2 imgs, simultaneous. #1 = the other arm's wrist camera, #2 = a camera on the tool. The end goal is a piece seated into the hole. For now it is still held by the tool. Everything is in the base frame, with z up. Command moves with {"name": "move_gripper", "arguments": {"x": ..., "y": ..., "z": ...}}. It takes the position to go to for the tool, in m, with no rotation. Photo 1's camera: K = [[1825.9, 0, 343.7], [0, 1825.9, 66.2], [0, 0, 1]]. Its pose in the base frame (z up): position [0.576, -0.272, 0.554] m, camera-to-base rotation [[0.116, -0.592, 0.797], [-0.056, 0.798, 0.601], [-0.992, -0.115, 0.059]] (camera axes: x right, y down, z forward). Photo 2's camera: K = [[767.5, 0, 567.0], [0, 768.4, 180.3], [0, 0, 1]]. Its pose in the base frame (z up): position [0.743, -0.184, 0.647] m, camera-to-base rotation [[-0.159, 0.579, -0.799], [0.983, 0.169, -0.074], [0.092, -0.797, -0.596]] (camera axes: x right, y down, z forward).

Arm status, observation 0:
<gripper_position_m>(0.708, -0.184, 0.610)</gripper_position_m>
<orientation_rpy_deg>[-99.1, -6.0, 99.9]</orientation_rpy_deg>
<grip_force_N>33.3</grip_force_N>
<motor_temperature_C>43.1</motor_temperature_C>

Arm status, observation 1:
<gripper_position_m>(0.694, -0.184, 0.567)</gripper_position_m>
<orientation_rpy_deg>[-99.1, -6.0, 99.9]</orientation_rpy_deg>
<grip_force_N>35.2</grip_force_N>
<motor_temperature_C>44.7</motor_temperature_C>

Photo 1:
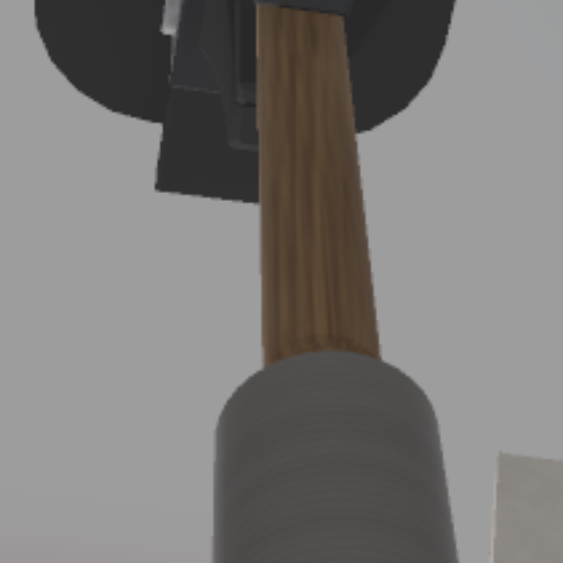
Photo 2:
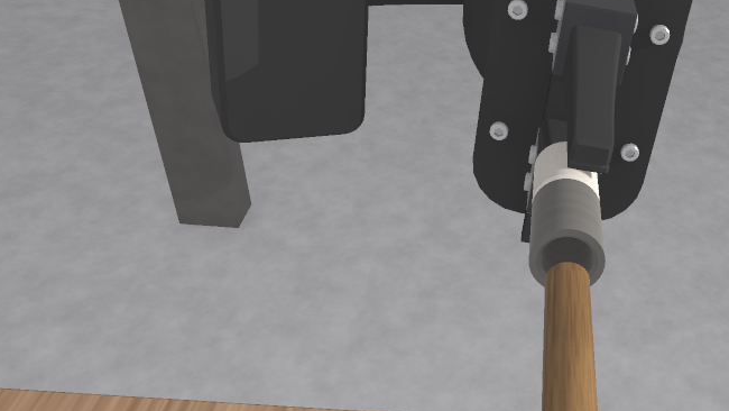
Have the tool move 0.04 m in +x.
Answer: {"name": "move_gripper", "arguments": {"x": 0.734, "y": -0.184, "z": 0.567}}
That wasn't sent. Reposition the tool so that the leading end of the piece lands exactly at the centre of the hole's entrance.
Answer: {"name": "move_gripper", "arguments": {"x": 0.689, "y": -0.185, "z": 0.566}}
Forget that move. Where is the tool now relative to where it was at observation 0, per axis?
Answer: (-0.014, 0.000, -0.043)
